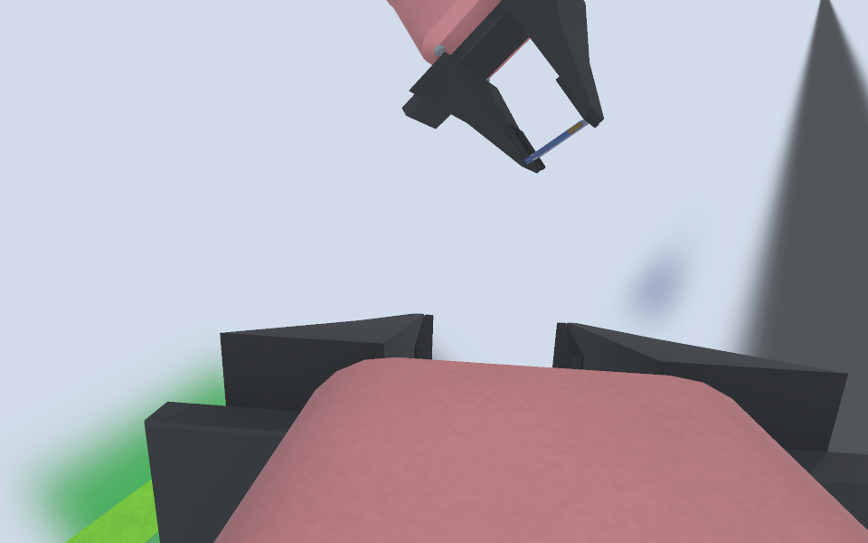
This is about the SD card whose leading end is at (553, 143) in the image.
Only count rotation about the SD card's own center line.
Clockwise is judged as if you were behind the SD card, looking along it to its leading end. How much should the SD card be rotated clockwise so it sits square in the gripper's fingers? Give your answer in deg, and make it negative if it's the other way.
5
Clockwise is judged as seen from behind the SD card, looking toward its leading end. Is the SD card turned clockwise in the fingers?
No
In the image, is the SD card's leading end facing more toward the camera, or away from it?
Toward
